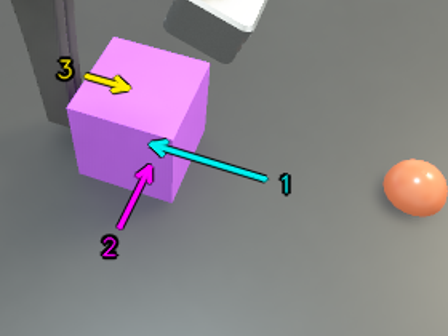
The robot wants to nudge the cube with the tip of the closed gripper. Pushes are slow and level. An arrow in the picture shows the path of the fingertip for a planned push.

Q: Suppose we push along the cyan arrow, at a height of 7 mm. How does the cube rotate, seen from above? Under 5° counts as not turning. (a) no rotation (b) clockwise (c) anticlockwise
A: a
